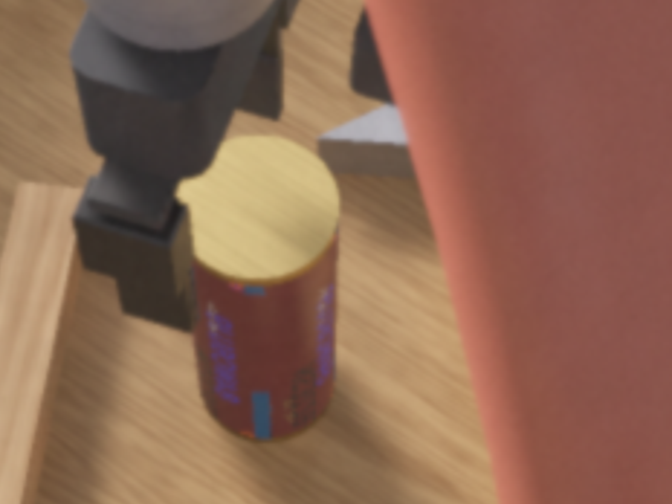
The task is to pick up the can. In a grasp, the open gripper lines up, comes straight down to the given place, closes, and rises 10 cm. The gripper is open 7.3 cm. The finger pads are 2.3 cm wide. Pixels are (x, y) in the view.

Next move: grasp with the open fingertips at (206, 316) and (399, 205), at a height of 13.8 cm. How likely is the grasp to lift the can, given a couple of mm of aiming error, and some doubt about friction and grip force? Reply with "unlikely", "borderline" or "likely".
unlikely
